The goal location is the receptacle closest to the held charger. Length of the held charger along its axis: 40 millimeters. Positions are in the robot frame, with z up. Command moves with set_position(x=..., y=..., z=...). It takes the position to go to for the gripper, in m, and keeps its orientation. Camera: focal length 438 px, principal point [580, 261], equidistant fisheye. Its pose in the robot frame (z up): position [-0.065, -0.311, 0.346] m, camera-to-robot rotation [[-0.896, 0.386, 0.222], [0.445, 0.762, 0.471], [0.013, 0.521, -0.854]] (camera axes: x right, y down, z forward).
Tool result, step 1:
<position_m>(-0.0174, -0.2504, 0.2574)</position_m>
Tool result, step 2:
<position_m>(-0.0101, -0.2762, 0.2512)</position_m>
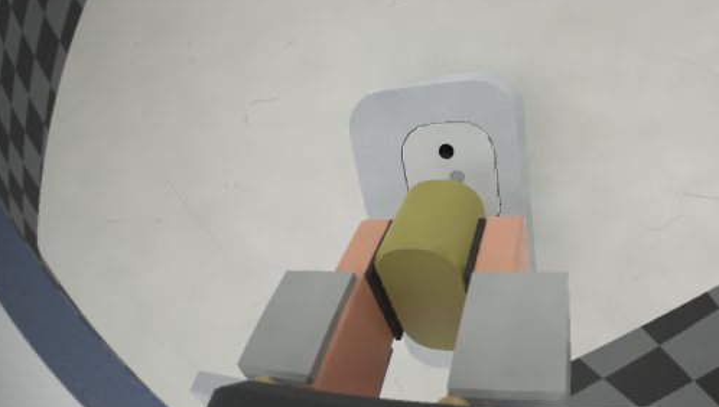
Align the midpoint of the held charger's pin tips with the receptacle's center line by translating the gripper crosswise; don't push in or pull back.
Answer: set_position(x=-0.0083, y=-0.2828, z=0.2512)
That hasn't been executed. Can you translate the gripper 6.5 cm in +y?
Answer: set_position(x=-0.0101, y=-0.2112, z=0.2512)
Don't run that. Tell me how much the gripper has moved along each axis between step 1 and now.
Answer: (0.0073, -0.0258, -0.0062)
